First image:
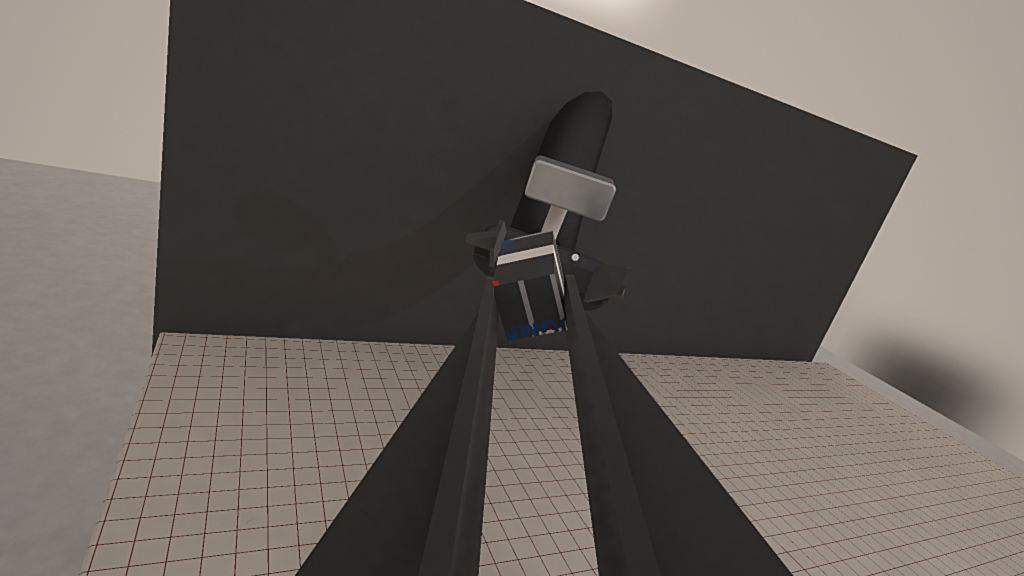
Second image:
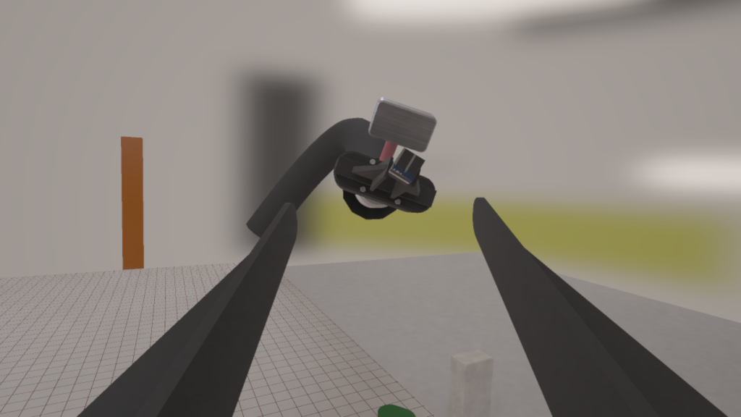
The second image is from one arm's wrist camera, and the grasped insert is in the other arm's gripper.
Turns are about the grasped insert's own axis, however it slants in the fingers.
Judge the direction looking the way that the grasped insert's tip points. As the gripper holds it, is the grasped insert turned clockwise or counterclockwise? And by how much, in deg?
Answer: 12 degrees counterclockwise

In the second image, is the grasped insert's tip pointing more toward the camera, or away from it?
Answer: Toward

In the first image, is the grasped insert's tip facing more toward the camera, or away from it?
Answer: Away
